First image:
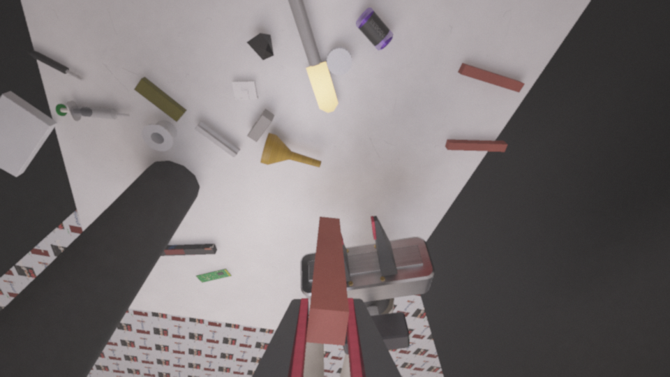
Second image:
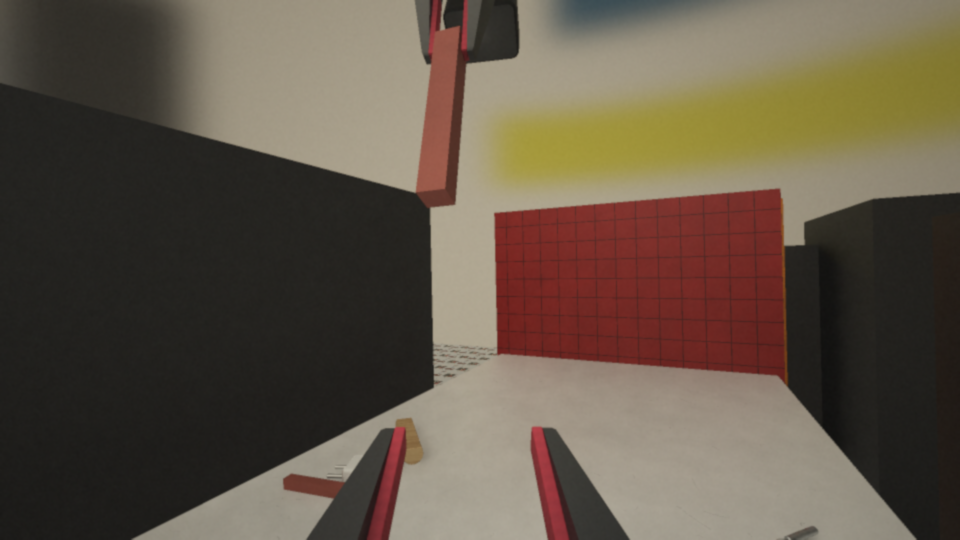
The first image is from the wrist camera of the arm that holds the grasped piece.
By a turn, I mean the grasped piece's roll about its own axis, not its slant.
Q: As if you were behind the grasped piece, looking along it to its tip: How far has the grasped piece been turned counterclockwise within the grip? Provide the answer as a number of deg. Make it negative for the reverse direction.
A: -6.0
